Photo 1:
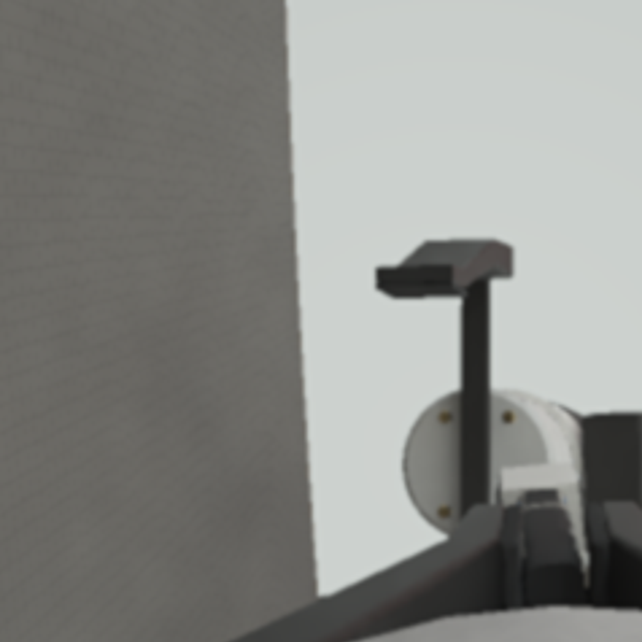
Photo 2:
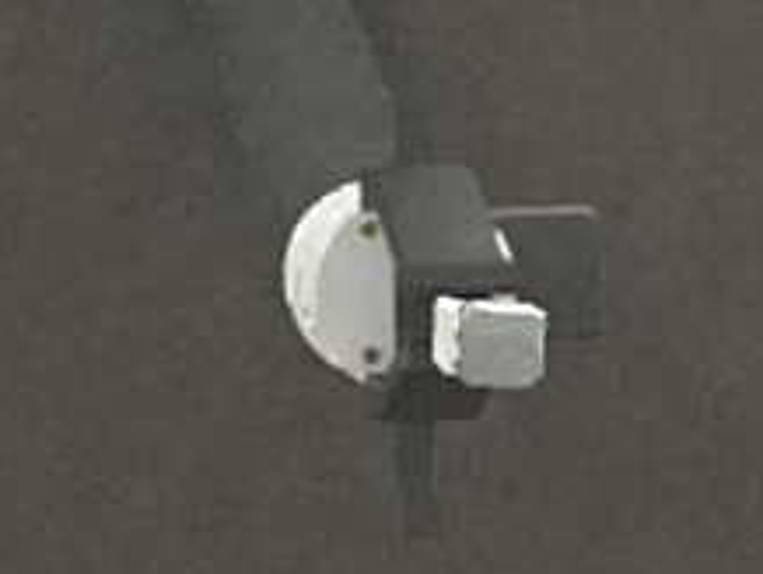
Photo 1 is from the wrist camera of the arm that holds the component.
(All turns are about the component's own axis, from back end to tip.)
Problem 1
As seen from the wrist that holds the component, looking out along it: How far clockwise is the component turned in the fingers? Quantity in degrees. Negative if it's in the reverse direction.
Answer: -4

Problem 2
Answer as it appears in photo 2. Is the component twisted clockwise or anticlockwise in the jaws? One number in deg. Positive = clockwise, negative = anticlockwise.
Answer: 4
